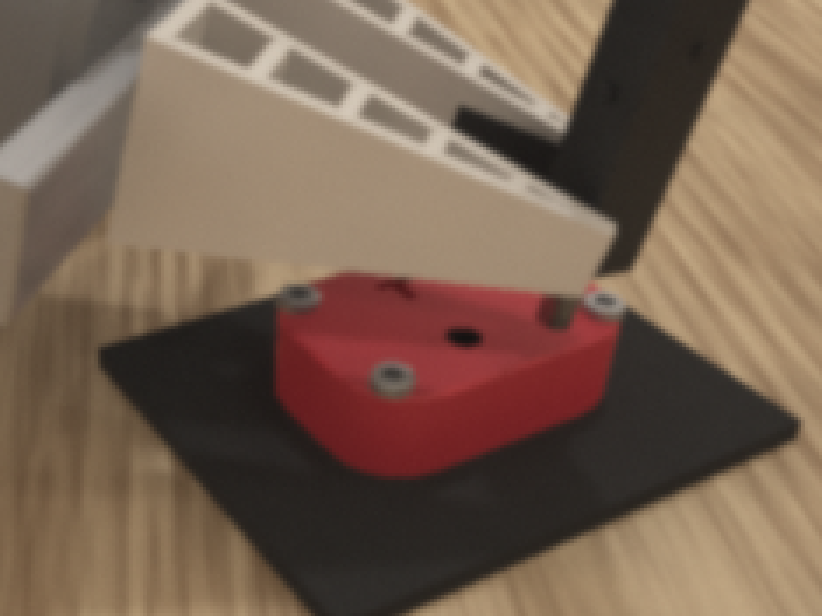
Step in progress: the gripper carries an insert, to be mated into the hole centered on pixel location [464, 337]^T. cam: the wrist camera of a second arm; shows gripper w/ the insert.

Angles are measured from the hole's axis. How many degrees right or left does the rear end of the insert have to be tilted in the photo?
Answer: 9° left.
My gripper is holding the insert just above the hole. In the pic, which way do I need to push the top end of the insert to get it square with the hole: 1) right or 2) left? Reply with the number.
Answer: 2
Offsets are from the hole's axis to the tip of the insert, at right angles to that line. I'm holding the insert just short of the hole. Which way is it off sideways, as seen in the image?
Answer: Right.
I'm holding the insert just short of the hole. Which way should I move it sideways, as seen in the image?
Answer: Left.
